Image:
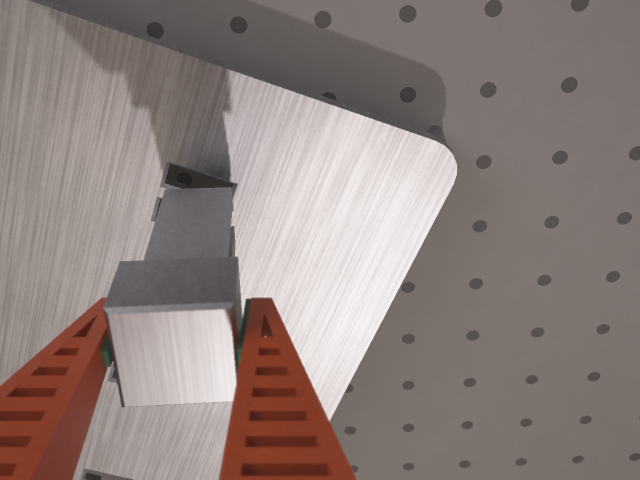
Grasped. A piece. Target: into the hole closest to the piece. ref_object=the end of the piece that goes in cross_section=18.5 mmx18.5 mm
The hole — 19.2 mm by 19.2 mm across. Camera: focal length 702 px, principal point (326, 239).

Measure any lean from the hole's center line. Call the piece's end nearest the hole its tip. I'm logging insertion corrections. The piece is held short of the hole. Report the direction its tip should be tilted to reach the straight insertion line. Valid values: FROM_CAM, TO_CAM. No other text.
TO_CAM
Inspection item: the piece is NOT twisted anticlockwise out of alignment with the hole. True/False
False
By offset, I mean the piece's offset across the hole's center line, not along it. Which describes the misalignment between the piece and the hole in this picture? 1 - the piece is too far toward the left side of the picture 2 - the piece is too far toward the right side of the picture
2
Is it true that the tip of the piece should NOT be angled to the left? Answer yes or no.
yes
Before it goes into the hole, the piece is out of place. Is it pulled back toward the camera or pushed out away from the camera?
Pulled back
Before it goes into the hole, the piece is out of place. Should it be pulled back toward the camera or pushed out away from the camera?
Pushed out
